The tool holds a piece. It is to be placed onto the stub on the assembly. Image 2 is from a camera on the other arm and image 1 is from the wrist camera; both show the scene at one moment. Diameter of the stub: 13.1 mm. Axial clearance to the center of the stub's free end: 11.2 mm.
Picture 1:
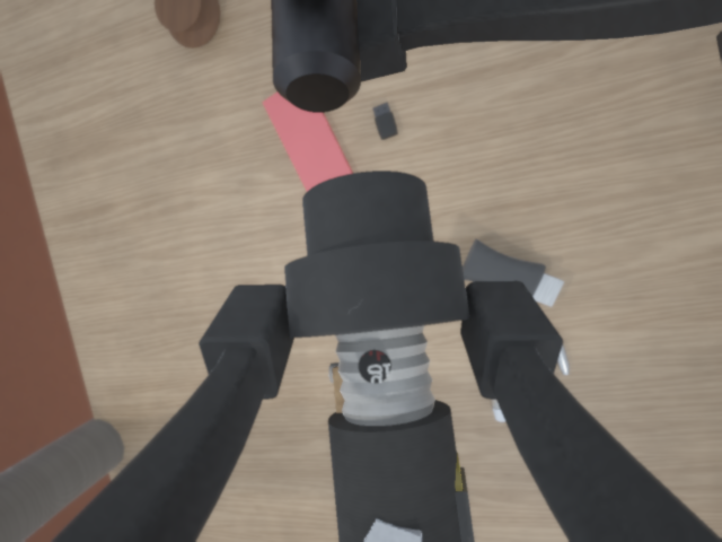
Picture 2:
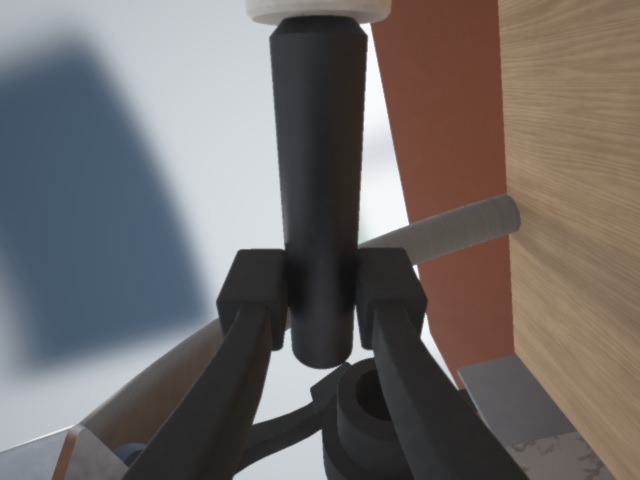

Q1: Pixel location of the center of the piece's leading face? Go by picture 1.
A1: (364, 195)

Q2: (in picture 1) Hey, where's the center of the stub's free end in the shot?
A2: (317, 94)

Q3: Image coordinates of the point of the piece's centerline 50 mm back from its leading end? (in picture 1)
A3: (397, 493)

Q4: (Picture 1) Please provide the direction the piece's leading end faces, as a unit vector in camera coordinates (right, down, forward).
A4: [-0.11, -0.99, 0.13]

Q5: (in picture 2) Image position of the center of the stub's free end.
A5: (322, 350)

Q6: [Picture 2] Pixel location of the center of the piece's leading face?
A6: (385, 392)

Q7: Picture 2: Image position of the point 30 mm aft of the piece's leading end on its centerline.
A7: (380, 471)

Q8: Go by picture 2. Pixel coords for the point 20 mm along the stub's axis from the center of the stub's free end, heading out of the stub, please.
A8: (323, 409)

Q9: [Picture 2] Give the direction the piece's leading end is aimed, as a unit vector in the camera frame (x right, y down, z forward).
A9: [-0.04, -0.90, -0.43]

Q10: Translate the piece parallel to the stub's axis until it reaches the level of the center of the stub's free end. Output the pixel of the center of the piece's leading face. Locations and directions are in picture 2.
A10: (389, 357)

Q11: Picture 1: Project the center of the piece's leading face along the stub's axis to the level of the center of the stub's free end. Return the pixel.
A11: (360, 136)

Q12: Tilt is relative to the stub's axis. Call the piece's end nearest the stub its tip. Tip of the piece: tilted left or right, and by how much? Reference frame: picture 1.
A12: Left by 3°

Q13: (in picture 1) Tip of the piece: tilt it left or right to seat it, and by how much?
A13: Right by 3°

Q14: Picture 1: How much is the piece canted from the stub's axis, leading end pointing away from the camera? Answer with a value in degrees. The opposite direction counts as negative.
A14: -1

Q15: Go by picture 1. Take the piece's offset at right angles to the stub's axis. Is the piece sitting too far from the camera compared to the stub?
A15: Yes

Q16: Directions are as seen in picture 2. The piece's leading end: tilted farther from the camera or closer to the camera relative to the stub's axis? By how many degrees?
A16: Farther, 2°

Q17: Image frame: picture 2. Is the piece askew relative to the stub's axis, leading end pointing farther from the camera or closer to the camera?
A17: Farther
